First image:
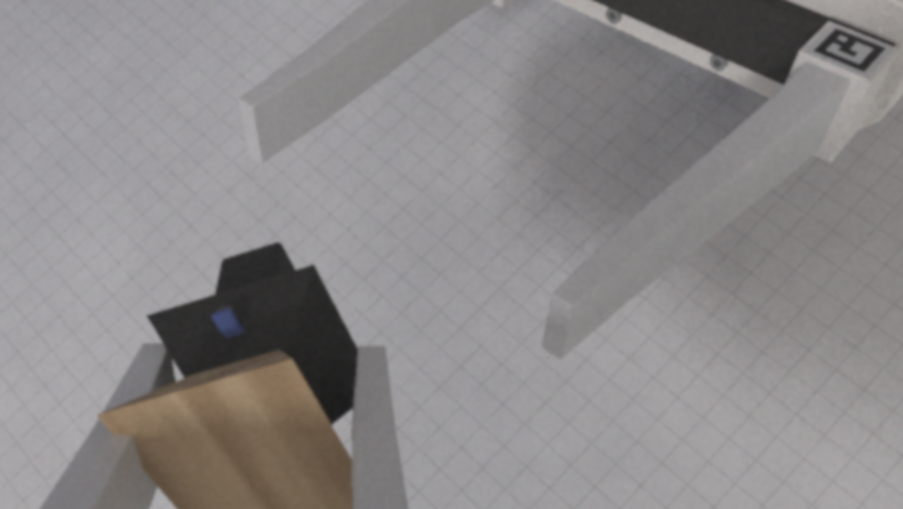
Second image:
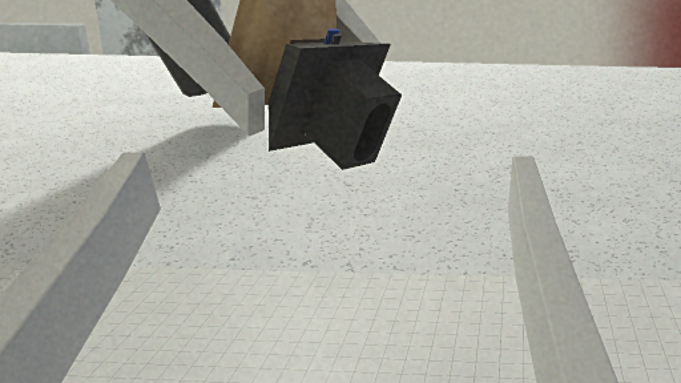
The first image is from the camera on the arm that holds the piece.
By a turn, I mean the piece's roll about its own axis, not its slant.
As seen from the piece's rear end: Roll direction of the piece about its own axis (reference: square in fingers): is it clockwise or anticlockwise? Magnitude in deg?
20 degrees anticlockwise

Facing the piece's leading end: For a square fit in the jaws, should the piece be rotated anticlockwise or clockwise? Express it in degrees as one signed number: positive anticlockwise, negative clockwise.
20

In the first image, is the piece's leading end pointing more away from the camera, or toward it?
Away

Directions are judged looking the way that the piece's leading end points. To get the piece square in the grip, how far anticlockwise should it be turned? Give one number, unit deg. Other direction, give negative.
-20

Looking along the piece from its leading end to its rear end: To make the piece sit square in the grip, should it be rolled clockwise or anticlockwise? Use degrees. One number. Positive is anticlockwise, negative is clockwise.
20
